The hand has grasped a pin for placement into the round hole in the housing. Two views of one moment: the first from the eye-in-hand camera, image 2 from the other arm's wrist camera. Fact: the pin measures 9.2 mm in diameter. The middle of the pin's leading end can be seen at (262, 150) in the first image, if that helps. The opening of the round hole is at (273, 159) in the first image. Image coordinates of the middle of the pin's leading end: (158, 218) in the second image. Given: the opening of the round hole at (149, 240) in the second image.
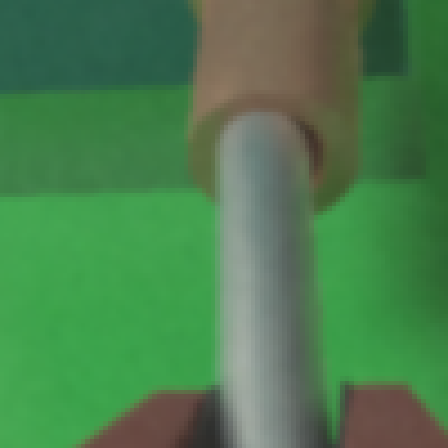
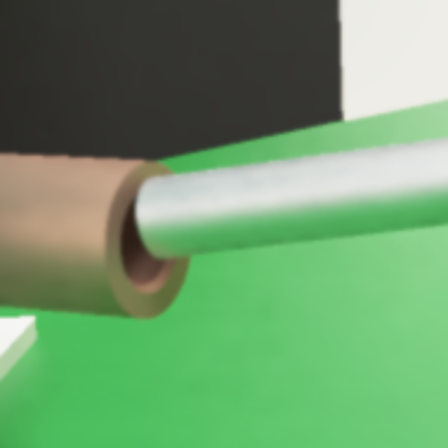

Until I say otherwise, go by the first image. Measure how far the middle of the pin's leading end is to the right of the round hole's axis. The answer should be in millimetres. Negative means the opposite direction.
-1

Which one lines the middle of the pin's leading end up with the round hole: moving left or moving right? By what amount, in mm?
1 mm right

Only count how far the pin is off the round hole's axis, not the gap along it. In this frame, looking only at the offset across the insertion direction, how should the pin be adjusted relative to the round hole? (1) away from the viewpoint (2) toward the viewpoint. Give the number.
1

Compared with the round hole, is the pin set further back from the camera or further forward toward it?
Further forward

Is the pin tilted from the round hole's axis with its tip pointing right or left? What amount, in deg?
3.0° left

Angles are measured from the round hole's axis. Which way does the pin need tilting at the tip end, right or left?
Right

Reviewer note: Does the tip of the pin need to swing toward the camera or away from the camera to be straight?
The tip needs to swing 9.1° toward the camera.

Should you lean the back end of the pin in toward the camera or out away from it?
away
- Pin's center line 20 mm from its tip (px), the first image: (267, 261)
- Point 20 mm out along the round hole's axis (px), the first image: (267, 294)
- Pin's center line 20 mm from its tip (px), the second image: (314, 198)
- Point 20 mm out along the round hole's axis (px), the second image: (300, 250)
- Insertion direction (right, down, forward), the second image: [-0.88, -0.09, 0.47]
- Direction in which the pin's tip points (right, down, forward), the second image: [-0.90, 0.07, 0.44]
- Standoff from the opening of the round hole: 2 mm
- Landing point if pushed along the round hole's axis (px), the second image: (144, 217)
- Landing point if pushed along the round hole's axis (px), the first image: (263, 138)

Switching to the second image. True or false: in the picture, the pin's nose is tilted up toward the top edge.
False

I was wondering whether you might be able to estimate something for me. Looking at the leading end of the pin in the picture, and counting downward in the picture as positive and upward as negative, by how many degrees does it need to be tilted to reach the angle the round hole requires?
-9.2°

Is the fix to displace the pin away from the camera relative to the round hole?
Yes
